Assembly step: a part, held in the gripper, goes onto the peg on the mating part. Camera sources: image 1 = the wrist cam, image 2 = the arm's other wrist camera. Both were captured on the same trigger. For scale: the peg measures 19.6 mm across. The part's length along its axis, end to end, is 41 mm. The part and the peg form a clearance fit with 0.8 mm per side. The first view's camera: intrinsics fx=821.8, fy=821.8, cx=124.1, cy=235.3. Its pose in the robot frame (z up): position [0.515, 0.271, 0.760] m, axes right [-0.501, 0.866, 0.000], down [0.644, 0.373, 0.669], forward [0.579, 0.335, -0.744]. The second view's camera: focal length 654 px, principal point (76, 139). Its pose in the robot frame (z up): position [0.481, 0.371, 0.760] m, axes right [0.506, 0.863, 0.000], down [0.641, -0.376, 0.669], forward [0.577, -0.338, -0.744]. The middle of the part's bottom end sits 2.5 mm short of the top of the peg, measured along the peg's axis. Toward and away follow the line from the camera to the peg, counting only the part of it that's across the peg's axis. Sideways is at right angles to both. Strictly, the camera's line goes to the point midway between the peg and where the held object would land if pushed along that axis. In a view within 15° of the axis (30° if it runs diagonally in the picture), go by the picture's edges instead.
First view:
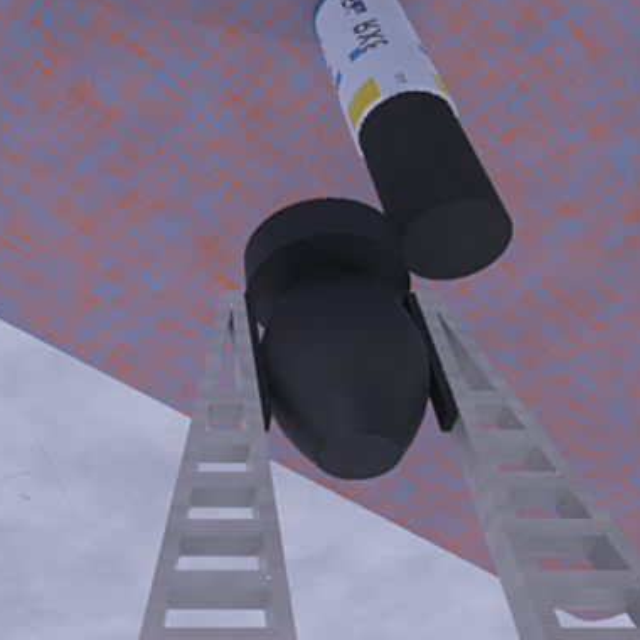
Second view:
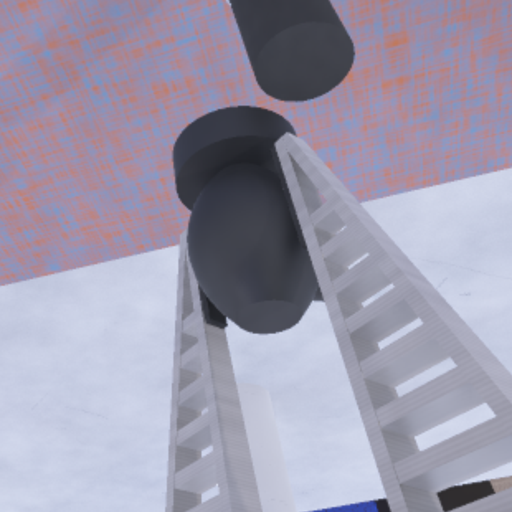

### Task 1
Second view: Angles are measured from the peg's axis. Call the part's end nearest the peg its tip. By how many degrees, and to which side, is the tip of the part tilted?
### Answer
2° to the right

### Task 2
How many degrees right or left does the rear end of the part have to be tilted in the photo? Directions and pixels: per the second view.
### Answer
2° right.

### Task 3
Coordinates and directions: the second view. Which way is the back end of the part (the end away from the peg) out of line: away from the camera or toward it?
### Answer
Away from the camera

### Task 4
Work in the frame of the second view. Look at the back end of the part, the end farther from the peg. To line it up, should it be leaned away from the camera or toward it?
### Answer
Toward it

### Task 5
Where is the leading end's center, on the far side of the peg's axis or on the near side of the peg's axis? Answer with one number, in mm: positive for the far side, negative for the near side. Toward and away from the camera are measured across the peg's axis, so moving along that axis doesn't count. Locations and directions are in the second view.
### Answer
14.9

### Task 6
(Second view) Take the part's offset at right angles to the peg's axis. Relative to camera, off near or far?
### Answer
Far
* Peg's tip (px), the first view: (455, 241)
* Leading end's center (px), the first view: (320, 255)
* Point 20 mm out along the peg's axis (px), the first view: (493, 326)
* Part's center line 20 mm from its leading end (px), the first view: (337, 342)
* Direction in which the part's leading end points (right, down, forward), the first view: [0.05, -0.67, 0.74]
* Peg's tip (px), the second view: (304, 63)
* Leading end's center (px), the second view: (234, 151)
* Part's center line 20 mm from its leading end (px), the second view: (249, 223)
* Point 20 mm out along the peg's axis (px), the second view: (333, 129)
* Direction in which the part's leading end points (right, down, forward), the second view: [0.02, -0.70, 0.71]
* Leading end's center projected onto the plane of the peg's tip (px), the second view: (232, 143)
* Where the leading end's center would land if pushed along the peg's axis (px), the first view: (318, 245)

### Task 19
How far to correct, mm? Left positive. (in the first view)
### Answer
-22.3 mm

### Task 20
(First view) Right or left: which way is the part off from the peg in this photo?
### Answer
It's off to the left.
